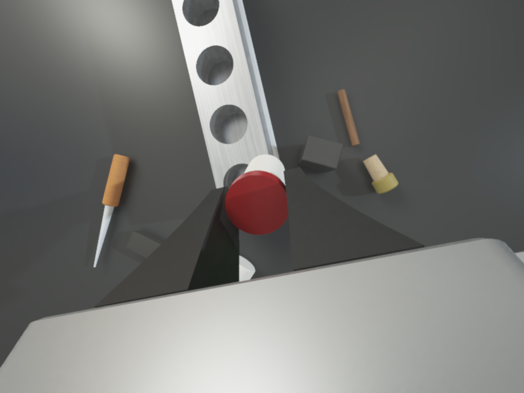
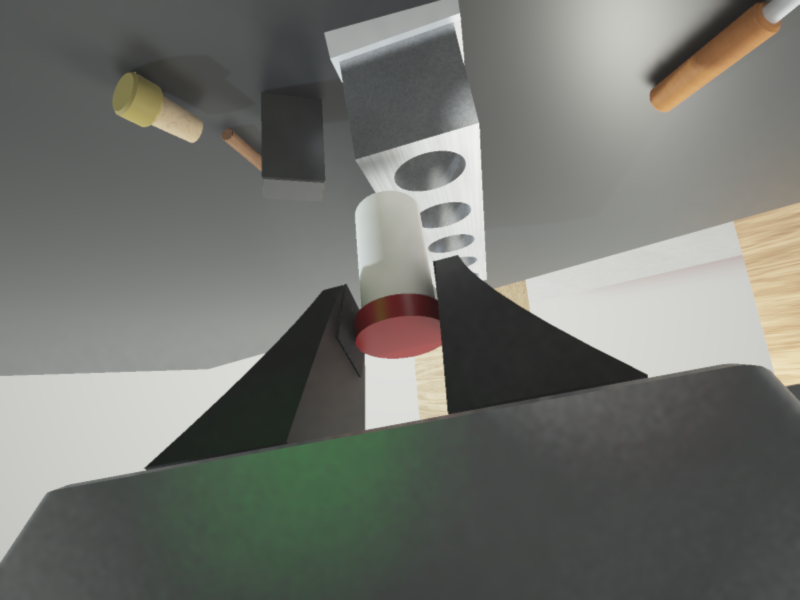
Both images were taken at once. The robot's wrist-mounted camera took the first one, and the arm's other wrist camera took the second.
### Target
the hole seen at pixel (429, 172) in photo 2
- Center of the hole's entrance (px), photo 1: [242, 183]
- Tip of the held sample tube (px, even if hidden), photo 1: [265, 172]
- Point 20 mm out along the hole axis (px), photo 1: [234, 183]
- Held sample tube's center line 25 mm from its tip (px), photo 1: [262, 186]
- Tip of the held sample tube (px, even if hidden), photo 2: [387, 212]
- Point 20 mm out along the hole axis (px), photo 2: [440, 225]
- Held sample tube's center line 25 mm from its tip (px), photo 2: [394, 269]
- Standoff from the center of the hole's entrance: 9.6 mm
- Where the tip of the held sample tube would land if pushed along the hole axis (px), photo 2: [382, 188]
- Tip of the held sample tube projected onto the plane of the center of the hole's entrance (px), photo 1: [268, 173]

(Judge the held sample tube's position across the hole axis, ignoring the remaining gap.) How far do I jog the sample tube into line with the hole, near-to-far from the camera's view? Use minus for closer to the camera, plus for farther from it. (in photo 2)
-3.9 mm

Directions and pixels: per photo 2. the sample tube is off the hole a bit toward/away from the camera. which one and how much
away, 3.9 mm

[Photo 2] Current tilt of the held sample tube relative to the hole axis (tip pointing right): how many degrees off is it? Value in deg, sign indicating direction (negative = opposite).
+1

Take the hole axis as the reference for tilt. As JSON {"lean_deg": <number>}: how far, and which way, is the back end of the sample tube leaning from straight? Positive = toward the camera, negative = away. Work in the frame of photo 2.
{"lean_deg": 19}
